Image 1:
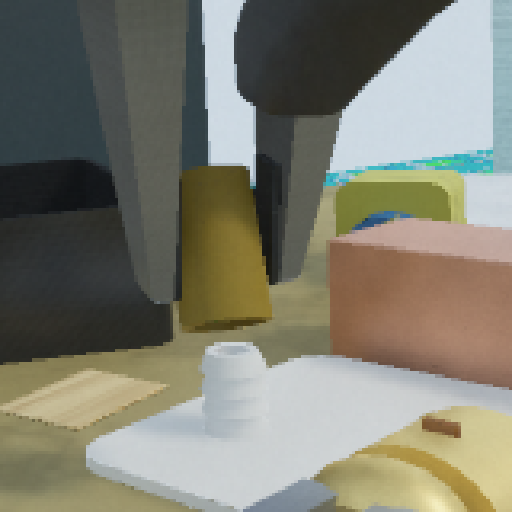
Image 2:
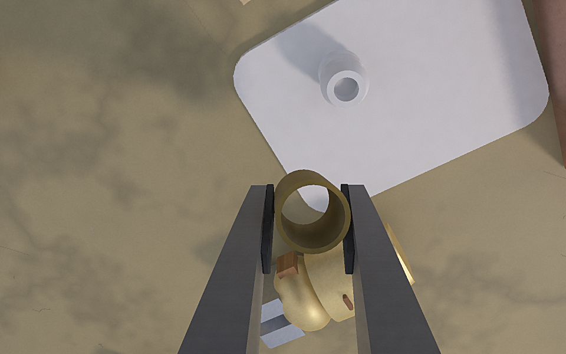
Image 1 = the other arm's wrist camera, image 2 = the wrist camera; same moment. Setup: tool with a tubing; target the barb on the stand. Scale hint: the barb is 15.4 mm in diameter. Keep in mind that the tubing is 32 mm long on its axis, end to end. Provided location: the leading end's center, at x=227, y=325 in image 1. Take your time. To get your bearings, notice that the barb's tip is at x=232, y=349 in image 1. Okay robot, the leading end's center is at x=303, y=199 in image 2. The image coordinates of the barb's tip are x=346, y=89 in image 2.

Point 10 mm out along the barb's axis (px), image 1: x=230, y=307
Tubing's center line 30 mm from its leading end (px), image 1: x=205, y=183
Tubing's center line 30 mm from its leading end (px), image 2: x=312, y=216
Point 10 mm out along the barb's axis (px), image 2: x=349, y=100
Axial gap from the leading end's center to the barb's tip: 15.2 mm
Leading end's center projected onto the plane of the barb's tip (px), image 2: x=302, y=176
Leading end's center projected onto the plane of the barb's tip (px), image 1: x=230, y=396
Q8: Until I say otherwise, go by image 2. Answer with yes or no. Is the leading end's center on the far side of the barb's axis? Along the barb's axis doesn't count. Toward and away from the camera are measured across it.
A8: Yes
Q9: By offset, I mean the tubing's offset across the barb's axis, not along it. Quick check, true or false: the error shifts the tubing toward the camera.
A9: False
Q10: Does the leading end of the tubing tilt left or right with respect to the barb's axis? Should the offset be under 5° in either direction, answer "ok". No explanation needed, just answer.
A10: Left
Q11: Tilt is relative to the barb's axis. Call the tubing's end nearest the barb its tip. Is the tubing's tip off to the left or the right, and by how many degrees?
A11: The left, 6°
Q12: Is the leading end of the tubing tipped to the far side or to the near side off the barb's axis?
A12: Far side
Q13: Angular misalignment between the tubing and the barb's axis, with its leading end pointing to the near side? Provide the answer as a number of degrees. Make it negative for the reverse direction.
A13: -22
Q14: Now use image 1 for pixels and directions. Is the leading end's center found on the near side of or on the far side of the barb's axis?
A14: Near side
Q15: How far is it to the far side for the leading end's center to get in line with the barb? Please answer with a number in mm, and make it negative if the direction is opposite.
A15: +32.8
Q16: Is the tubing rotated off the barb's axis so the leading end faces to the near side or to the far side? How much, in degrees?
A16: Near side, 22°
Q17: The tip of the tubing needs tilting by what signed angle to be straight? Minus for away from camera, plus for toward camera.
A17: -22°
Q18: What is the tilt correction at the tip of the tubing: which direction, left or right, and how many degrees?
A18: Left, 6°
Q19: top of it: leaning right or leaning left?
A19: left
